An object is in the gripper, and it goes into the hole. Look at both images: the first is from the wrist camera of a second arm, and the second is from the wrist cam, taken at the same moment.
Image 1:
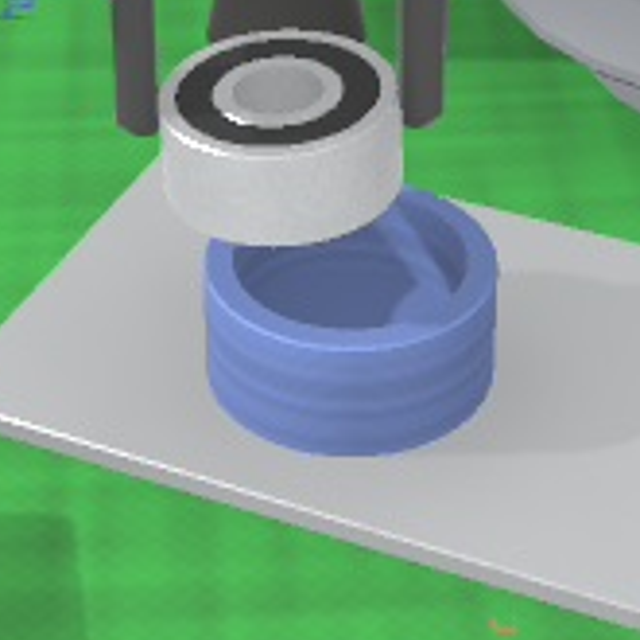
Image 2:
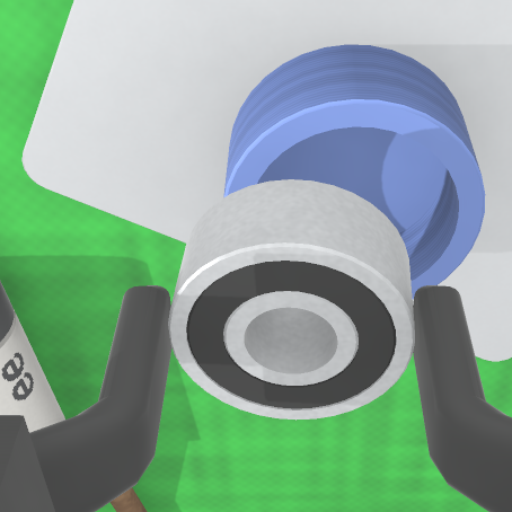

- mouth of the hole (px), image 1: (350, 257)
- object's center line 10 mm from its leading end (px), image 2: (291, 331)
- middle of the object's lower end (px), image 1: (284, 176)
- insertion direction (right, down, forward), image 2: [0.00, -0.67, 0.74]
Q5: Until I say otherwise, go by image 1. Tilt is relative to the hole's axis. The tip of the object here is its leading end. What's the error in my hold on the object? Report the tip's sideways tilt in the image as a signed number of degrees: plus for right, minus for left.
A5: 3°
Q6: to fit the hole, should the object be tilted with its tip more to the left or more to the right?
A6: left
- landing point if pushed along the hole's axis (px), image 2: (295, 218)
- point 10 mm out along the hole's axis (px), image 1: (350, 186)
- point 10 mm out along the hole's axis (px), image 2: (358, 267)
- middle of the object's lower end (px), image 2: (296, 274)
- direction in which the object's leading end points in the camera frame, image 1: [0.06, 0.88, 0.47]
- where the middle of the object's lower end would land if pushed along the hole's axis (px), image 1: (285, 258)
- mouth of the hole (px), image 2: (353, 219)
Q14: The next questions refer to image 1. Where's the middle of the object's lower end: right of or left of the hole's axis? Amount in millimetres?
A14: left, 8 mm
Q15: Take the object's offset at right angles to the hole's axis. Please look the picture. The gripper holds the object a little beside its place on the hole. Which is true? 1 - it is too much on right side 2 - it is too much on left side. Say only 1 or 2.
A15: 2
